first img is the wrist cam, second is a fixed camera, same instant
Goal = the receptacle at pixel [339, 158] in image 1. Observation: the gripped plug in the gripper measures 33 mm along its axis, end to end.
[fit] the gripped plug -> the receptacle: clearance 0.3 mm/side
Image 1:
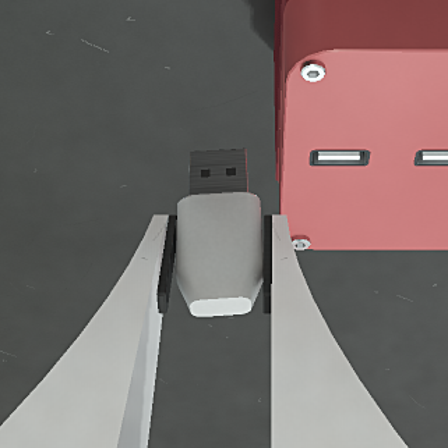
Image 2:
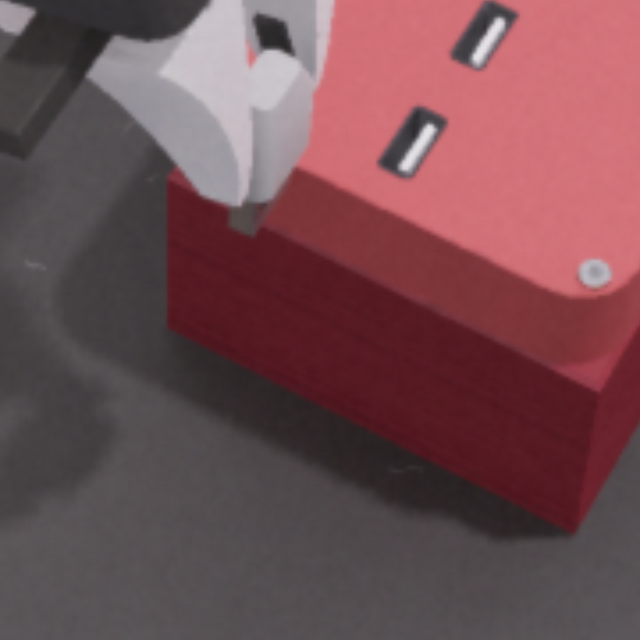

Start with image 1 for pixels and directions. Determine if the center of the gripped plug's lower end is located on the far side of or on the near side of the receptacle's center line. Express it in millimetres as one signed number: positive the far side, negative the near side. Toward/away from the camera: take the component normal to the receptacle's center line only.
-14
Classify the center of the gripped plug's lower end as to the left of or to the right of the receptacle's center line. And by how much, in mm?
27 mm left
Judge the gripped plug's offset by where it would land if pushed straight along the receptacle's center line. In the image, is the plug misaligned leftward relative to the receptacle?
Yes
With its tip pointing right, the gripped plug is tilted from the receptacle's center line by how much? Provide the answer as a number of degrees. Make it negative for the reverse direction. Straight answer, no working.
-3.2
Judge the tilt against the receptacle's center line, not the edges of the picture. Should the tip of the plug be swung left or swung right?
It should be swung right.
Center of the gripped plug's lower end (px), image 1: (218, 155)
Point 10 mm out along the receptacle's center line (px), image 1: (342, 196)
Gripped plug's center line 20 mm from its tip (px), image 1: (219, 243)
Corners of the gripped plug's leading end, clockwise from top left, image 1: (189, 150), (246, 147), (246, 159), (190, 163)
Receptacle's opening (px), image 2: (412, 142)
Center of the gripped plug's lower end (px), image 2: (258, 205)
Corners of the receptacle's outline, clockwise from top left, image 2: (417, 107), (445, 121), (408, 177), (380, 164)
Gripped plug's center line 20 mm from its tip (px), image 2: (264, 129)
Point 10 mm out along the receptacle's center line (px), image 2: (415, 107)
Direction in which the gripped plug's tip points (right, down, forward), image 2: [-0.08, 0.67, 0.74]
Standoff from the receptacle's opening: 8 mm
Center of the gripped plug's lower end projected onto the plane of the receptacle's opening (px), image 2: (257, 233)
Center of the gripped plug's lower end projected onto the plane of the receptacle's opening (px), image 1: (219, 124)
